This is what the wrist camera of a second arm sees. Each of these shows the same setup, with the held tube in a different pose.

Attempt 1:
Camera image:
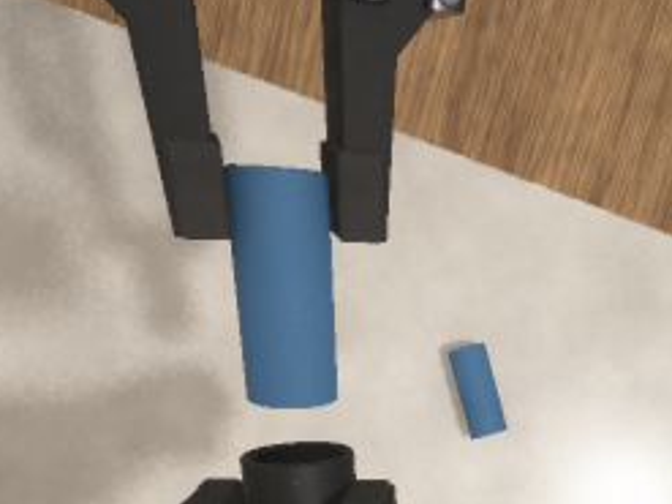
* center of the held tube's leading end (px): (293, 397)
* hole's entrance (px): (297, 452)

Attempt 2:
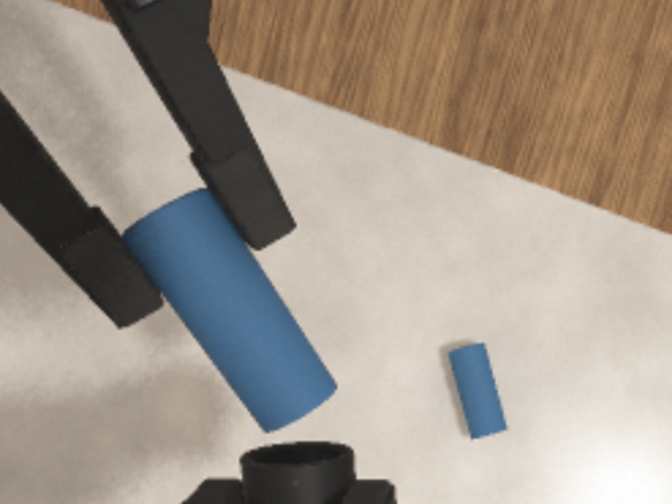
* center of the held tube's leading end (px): (300, 407)
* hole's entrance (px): (297, 452)

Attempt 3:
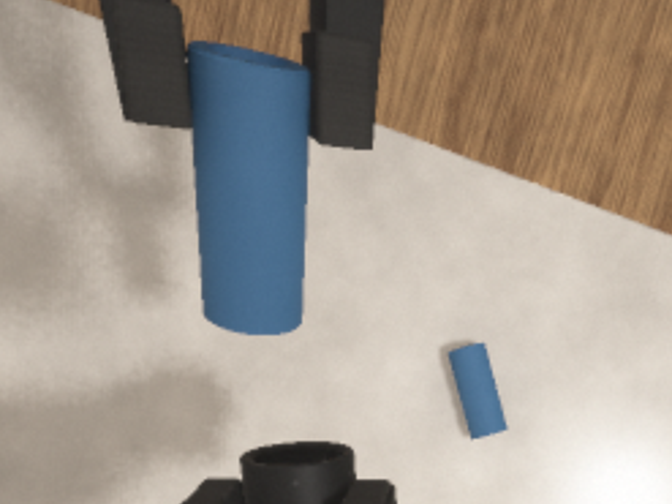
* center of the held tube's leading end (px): (253, 314)
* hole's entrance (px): (297, 452)

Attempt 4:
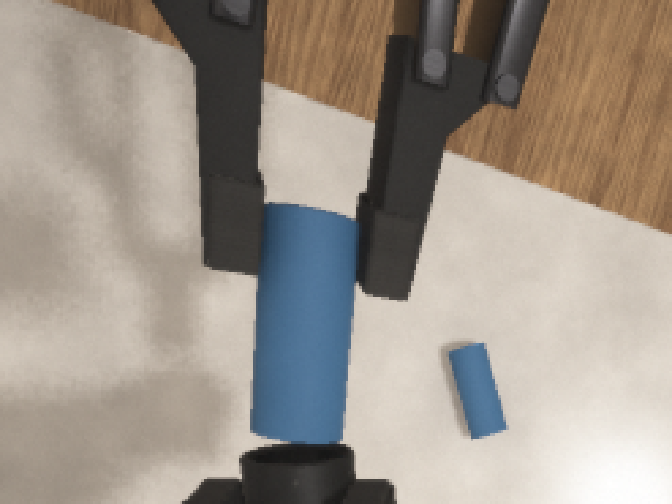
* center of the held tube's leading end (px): (297, 434)
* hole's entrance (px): (297, 452)
